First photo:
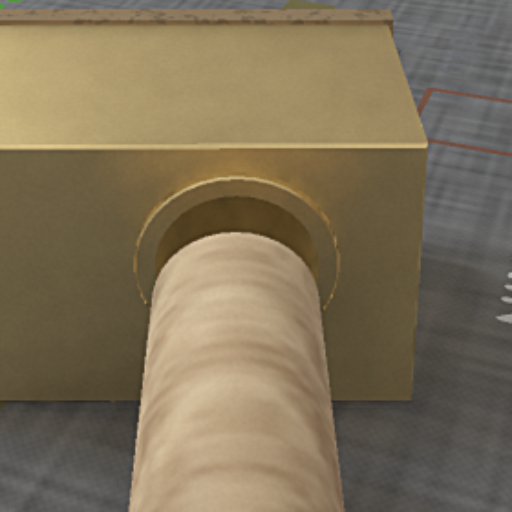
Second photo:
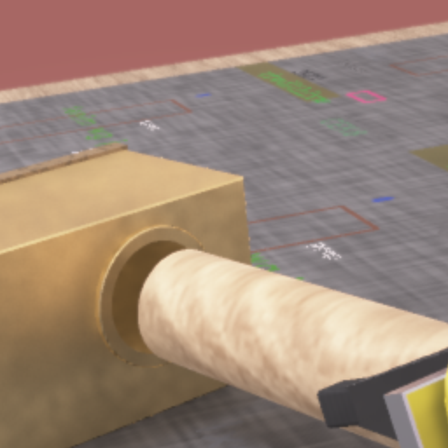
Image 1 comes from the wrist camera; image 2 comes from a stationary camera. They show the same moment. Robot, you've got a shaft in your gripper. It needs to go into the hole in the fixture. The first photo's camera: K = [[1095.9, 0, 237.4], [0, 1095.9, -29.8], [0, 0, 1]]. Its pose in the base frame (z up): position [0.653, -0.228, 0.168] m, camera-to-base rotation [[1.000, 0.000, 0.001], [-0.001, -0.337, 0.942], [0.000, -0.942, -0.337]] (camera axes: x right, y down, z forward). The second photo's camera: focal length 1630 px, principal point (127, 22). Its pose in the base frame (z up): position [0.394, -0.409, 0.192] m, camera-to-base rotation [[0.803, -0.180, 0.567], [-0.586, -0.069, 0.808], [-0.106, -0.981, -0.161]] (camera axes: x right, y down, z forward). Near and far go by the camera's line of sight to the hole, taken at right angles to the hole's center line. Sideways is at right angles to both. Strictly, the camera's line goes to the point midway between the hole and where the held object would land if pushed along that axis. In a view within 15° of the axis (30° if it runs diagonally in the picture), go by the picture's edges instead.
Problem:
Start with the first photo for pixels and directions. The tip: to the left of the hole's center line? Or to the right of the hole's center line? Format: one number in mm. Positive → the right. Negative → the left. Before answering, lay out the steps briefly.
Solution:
Tip at (235, 304), hole at (236, 267)
Gap along the axis ≈ 12.0 mm
Pushed straight in, it lands at (235, 267)
Its miss has a component of 1.3 px to the left
Scale that way ≈ 4.96 px/mm
Offset = 1.3 / 4.96 = 0.3 mm
Answer: -0.3
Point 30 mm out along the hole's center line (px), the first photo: (236, 368)
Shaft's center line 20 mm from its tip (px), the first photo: (235, 375)
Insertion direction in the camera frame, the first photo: [0.00, -0.34, 0.94]
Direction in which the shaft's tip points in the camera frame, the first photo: [-0.01, -0.34, 0.94]
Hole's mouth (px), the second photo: (158, 297)
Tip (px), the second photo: (183, 305)
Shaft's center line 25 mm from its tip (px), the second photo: (240, 324)
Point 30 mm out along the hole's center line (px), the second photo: (224, 319)
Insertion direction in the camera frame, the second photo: [-0.59, -0.07, 0.81]
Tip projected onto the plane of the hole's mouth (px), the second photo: (157, 296)
